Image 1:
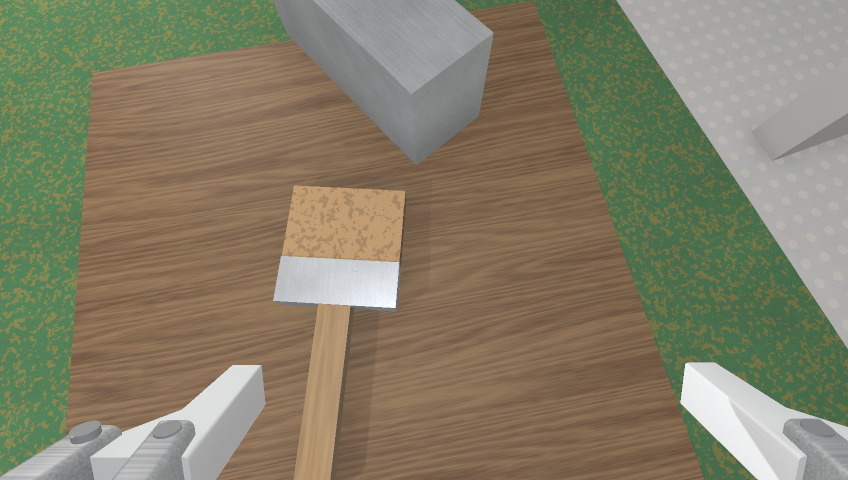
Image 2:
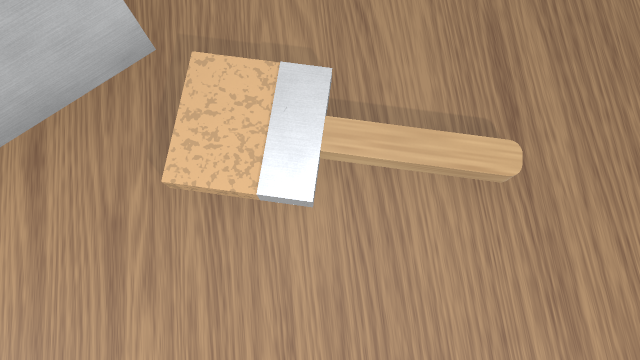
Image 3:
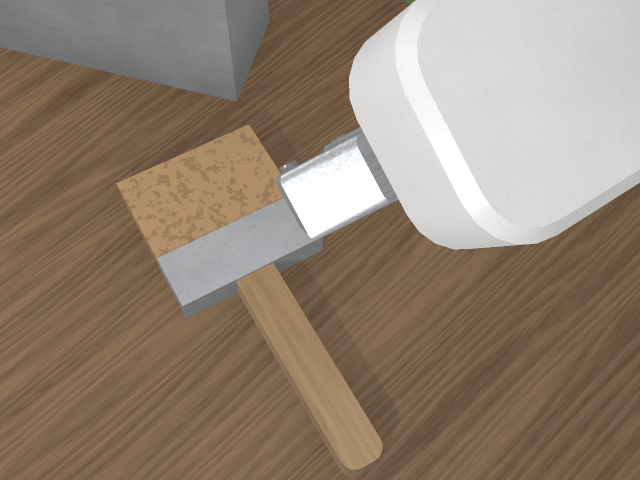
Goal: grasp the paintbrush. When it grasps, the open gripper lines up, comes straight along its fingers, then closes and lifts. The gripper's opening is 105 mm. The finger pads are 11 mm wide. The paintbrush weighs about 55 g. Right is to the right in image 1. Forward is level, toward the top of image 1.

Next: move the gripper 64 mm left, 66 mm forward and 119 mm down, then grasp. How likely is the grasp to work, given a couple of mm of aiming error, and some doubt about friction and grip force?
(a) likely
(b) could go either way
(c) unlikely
a

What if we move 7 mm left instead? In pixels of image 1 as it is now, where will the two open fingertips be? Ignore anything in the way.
[236, 385] and [654, 383]

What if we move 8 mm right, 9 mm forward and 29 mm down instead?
[326, 355] and [650, 354]

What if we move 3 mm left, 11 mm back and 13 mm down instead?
[264, 428] and [650, 427]

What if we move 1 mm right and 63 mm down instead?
[325, 382] and [592, 381]

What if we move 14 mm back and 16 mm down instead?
[279, 439] and [659, 438]

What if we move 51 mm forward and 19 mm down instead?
[303, 223] and [619, 220]

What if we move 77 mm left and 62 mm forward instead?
[35, 168] and [381, 164]
